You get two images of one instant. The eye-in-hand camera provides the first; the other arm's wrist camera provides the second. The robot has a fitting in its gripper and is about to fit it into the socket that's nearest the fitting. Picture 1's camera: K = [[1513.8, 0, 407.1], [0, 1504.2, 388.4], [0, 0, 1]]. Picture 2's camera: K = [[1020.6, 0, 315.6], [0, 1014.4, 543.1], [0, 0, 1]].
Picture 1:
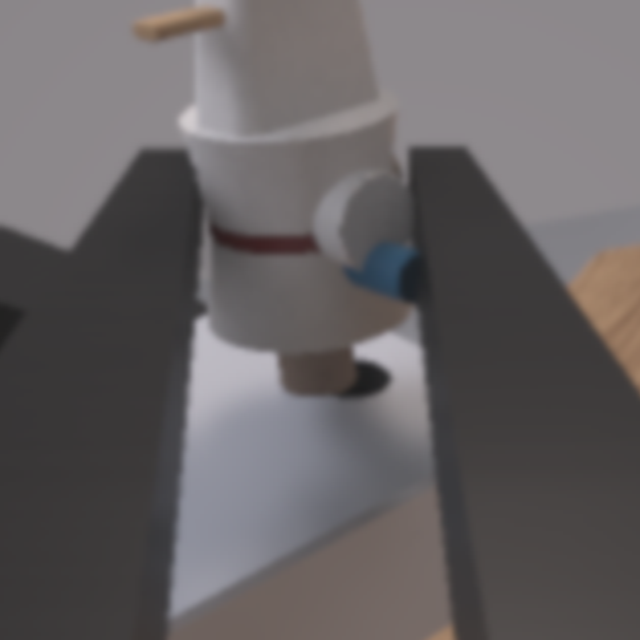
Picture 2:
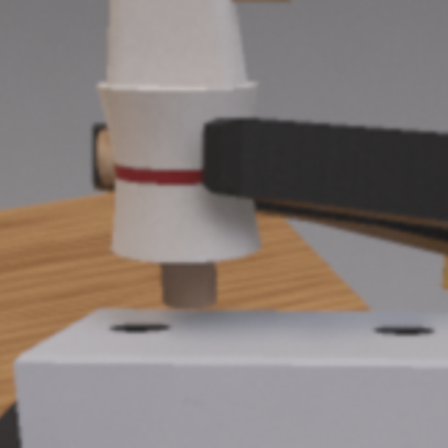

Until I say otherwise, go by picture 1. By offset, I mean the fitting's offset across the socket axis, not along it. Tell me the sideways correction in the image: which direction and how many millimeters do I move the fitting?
Right, 3 mm
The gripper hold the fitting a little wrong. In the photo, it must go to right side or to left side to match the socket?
Right side
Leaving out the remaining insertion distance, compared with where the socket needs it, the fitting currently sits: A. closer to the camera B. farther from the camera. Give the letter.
A
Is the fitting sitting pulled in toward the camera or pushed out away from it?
Pulled in toward the camera, 5 mm.
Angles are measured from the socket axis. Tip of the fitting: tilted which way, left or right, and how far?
5° to the right
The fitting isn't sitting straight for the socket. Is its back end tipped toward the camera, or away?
Away
